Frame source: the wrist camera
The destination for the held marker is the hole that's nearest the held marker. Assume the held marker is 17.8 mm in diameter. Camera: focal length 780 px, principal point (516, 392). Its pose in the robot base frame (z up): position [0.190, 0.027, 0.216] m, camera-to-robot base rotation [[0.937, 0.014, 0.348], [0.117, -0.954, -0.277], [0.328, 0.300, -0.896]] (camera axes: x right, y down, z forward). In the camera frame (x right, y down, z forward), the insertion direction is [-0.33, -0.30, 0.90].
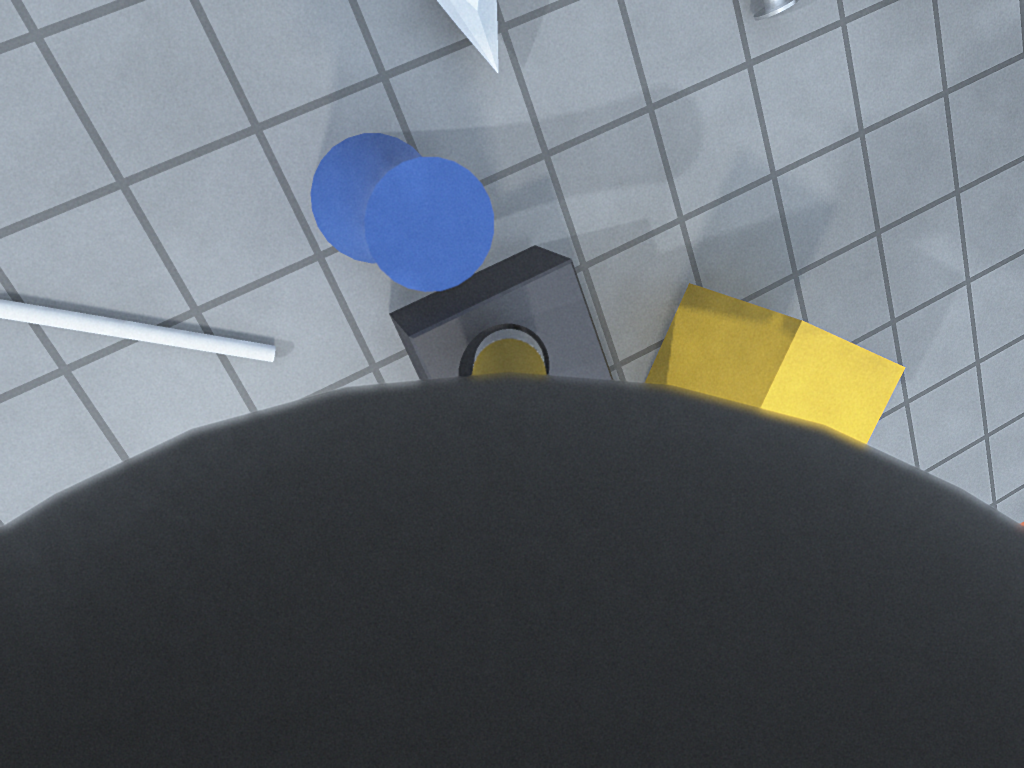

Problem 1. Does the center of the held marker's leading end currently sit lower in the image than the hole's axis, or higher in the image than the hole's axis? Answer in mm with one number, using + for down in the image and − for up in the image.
-3.7

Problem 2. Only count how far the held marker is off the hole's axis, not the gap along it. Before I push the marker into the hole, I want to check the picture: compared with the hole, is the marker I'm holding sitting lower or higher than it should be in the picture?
higher

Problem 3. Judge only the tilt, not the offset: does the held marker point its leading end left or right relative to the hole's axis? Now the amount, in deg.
19° right

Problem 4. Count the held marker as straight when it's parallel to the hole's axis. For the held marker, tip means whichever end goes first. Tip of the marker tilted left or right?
Right

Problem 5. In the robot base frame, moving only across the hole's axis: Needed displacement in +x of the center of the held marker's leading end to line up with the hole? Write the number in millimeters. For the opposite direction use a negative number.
0.8

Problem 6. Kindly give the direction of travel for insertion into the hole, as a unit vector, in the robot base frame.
[0.00, 0.00, -1.00]

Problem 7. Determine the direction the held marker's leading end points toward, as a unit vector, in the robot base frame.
[0.32, 0.04, -0.95]

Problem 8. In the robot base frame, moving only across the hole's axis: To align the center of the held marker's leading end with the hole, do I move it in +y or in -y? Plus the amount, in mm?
3.6 mm -y

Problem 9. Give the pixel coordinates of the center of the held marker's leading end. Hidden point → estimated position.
(509, 361)

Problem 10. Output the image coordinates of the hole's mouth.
(504, 370)

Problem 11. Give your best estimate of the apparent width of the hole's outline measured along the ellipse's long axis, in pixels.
96

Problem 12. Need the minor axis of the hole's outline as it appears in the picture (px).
87

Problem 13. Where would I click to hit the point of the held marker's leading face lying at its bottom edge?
(509, 390)

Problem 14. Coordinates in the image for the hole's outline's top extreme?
(504, 323)

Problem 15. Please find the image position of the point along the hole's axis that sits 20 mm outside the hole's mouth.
(531, 393)

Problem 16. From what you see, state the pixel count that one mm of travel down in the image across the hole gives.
3.6

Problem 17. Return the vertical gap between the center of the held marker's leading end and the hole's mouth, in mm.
4.6

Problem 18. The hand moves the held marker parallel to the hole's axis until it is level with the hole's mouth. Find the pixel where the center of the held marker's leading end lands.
(503, 357)

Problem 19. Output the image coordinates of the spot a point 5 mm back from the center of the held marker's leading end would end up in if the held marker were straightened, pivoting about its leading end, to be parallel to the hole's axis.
(515, 367)
